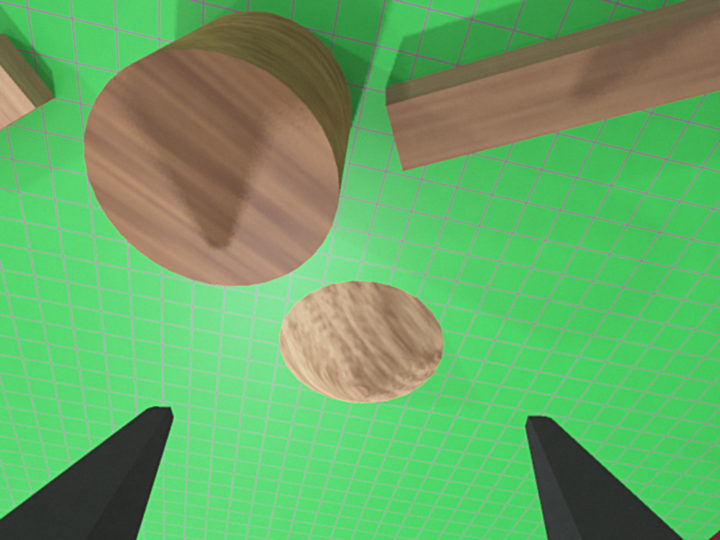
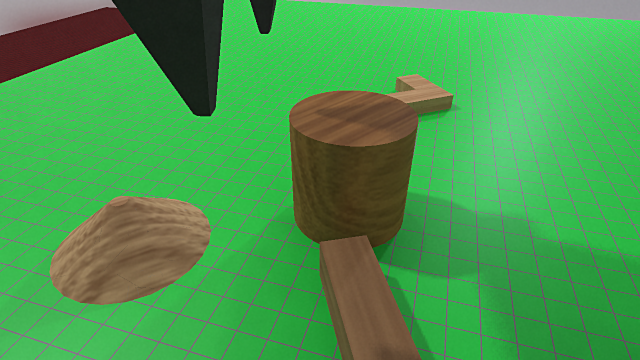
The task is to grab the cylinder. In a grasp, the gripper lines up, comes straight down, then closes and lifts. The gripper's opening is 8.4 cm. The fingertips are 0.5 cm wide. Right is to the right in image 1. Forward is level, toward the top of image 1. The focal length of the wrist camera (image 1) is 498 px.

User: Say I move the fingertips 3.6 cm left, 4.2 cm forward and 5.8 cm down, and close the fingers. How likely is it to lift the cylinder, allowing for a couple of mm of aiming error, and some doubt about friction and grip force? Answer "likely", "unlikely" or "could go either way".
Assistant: likely

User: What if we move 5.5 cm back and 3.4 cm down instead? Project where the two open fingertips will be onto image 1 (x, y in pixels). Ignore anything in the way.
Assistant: [238, 438] and [474, 444]

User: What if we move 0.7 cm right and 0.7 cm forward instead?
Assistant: [194, 392] and [562, 401]

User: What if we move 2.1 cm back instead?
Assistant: [189, 465] and [510, 474]

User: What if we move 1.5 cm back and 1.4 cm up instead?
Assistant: [165, 502] and [528, 514]

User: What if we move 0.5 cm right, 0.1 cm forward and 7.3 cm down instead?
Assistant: [255, 250] and [491, 253]

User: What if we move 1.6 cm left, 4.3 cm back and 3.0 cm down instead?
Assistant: [181, 424] and [431, 431]
